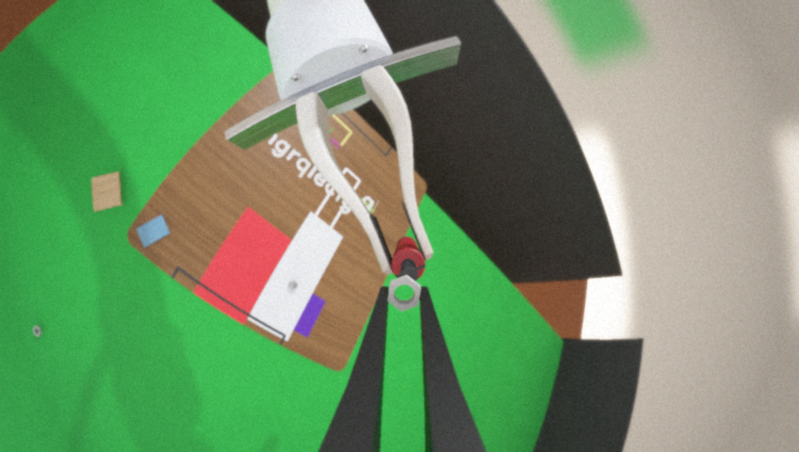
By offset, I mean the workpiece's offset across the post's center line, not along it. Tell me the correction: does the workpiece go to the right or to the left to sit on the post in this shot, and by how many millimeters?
To the right, 1.6 millimeters

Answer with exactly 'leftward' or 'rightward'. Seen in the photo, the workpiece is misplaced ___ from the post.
leftward

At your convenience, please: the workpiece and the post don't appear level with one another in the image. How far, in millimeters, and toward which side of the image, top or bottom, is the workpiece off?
Toward the bottom, 5.1 mm
